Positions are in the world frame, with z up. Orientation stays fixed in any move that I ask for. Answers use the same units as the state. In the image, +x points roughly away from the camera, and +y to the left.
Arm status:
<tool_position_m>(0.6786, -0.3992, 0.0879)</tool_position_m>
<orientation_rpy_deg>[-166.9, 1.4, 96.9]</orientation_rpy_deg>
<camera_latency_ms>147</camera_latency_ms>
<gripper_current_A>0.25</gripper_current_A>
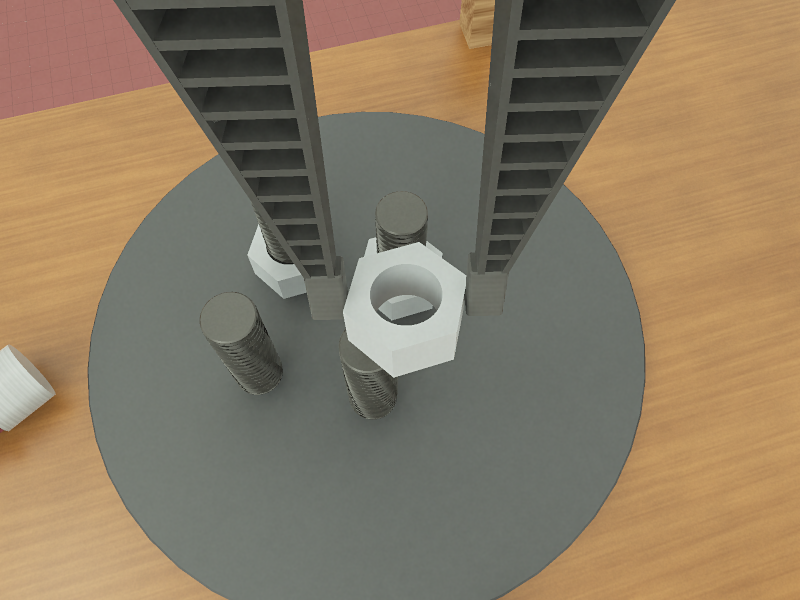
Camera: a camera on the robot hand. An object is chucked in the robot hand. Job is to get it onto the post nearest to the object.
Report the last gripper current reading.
0.25 A

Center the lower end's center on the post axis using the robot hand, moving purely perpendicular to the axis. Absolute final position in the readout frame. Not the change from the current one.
(0.6775, -0.3866, 0.0879)

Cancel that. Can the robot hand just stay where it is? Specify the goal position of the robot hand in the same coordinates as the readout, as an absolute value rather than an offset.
(0.6786, -0.3992, 0.0879)
